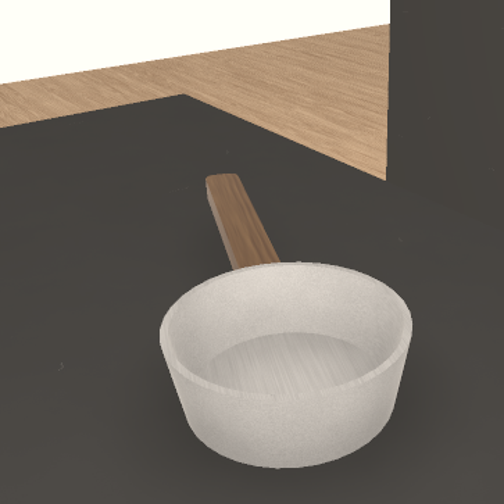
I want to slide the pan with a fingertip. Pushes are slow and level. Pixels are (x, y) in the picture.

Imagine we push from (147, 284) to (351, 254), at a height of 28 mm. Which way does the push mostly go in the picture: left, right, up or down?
right

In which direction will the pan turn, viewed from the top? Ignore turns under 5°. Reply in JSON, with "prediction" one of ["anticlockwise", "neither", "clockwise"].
{"prediction": "clockwise"}
